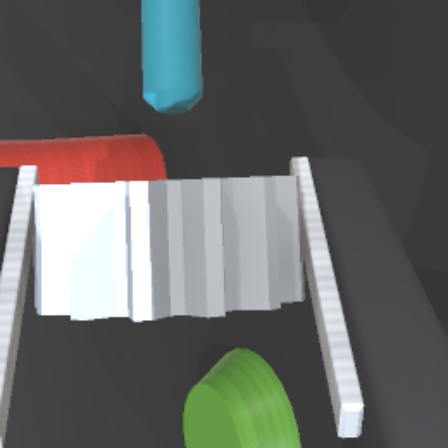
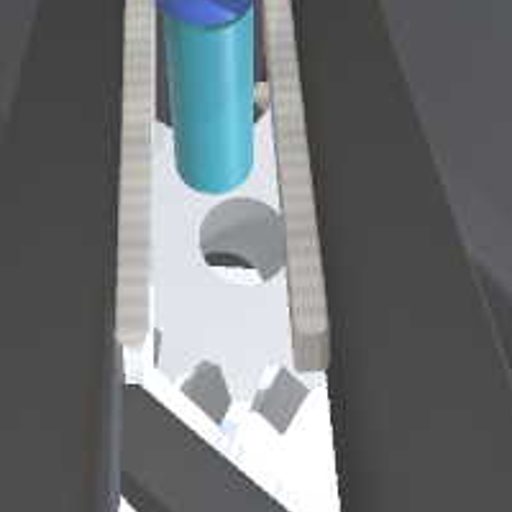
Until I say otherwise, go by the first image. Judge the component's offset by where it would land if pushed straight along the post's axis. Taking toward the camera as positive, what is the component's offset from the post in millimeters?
4 mm
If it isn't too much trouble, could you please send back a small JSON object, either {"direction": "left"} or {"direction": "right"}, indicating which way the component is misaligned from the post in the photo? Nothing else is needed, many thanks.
{"direction": "left"}
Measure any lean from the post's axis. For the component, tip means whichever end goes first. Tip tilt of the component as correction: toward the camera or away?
As correction, the tip should be tilted 11° away from the camera.
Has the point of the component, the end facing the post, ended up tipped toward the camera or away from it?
Toward the camera
